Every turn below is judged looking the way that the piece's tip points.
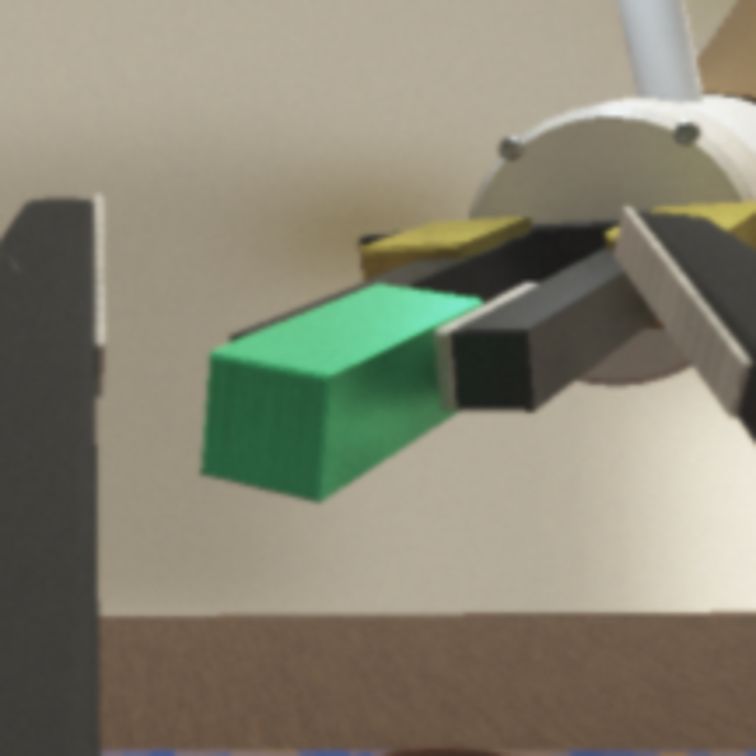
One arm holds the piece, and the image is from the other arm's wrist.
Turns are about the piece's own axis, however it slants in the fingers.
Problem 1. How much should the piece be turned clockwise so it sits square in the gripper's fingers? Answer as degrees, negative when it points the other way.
10.9
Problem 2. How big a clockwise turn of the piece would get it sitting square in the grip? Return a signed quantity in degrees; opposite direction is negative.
10.9
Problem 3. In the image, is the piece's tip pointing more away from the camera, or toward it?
Toward
